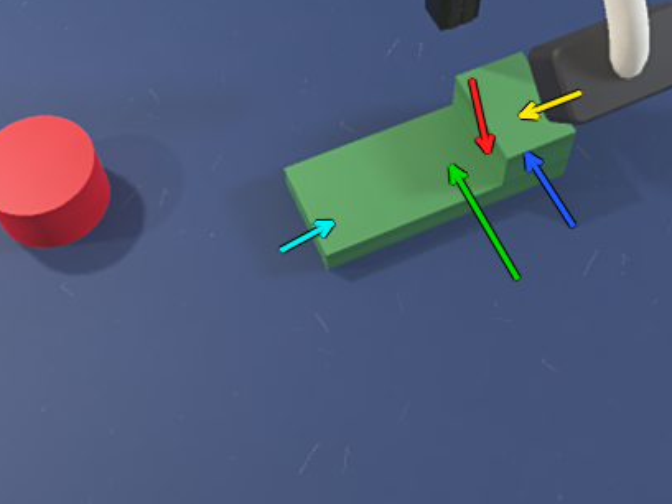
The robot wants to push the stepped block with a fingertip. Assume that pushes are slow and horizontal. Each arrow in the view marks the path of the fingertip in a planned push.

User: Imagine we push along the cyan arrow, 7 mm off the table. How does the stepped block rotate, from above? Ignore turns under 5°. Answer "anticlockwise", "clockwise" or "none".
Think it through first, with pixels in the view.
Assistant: The push goes from (282, 249) to (331, 223).
In the view, it goes mostly right.
The center of mass is at (452, 154). Projected to the push's height, it's at (451, 162).
The push's line passes through the center of mass.
Pushing right, through the center of mass, slides it with almost no turn.
Answer: none
